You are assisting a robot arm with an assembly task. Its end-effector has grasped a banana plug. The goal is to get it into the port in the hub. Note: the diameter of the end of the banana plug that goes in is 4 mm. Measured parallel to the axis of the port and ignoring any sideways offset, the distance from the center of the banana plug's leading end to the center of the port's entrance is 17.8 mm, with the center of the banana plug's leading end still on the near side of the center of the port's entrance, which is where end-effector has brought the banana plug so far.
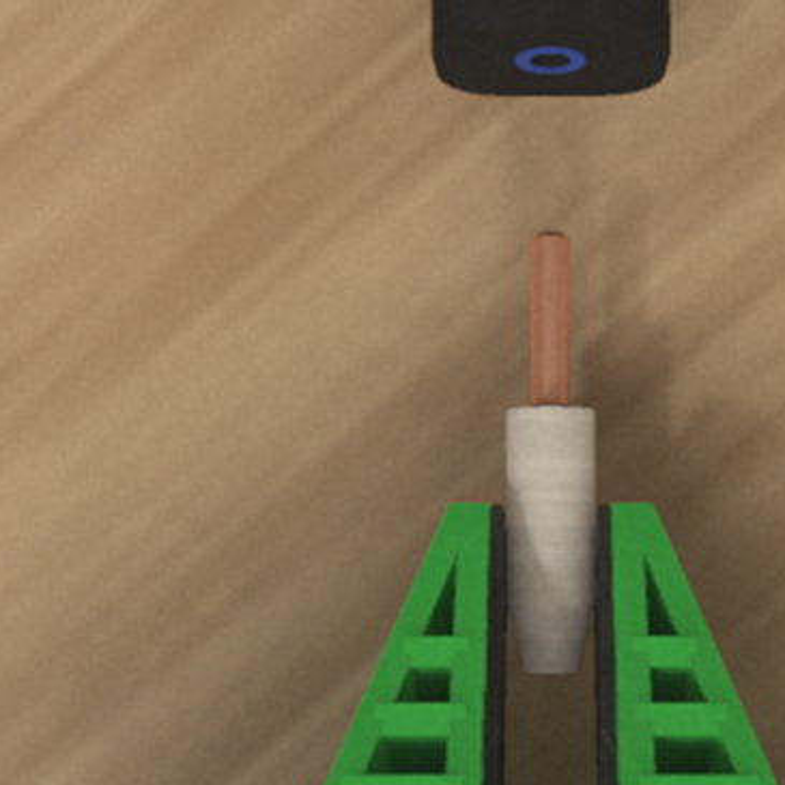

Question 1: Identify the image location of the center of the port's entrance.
[550, 60]
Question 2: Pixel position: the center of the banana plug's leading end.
[550, 234]
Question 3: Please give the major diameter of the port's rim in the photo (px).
41
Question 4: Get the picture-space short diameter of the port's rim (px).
15
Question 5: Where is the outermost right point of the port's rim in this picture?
[570, 60]
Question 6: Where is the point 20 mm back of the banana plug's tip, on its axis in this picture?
[550, 430]
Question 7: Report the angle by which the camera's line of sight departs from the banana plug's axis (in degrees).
77
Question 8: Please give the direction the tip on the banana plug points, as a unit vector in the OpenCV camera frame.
[0.00, -1.00, 0.02]
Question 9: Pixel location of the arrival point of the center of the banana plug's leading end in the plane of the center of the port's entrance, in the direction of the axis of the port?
[550, 60]
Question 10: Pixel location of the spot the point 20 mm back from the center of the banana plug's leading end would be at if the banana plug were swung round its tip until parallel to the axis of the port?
[550, 430]
